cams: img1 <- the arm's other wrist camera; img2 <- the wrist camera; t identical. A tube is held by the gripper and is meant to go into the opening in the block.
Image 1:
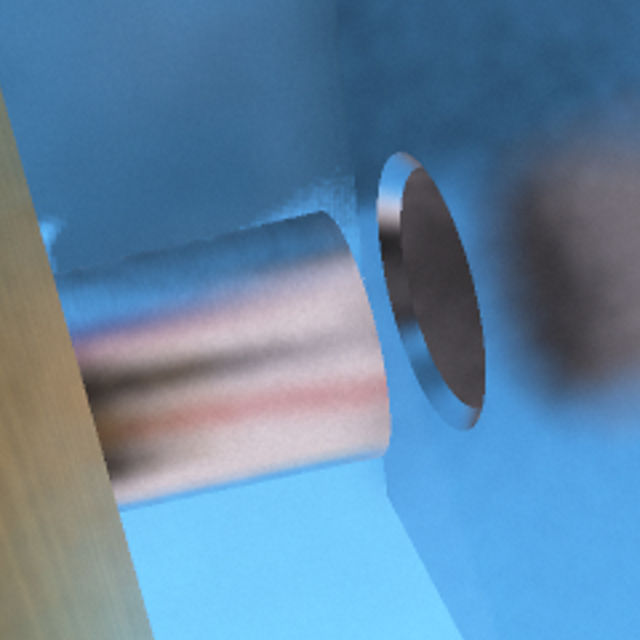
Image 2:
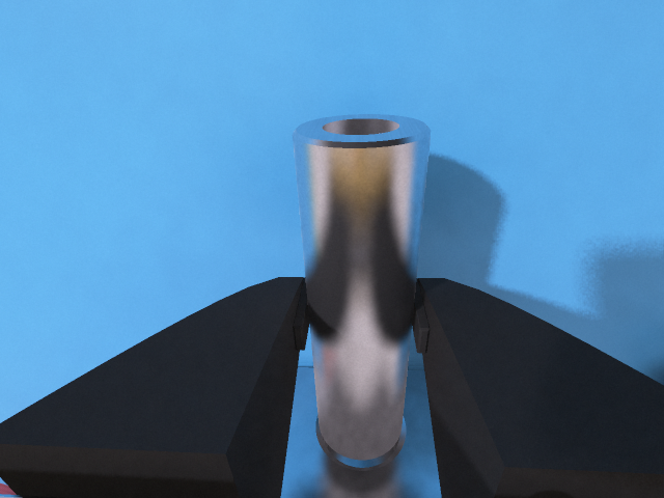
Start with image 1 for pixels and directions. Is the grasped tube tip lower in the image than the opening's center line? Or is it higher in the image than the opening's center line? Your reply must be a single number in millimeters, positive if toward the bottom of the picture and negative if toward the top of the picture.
+2.4

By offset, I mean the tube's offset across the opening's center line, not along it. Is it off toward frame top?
No

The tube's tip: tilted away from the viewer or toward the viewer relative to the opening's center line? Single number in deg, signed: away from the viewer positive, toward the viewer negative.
0

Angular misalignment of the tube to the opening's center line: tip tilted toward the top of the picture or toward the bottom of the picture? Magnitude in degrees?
0°

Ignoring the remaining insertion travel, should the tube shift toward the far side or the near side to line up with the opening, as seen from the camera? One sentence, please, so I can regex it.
It should shift toward the far side.

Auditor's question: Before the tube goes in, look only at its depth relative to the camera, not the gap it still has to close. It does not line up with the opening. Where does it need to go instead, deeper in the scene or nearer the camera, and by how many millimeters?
Deeper in the scene, 3.6 mm
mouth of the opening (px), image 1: (425, 292)
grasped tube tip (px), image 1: (347, 333)
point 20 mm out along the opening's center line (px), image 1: (240, 333)
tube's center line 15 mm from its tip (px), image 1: (204, 365)
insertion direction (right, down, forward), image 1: [0.97, -0.22, -0.07]
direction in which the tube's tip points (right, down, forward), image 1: [0.97, -0.22, -0.07]
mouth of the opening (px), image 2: (360, 424)
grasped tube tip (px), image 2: (360, 418)
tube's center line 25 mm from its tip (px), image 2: (360, 361)
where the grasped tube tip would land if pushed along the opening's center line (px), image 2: (359, 436)
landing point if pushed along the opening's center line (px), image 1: (440, 312)
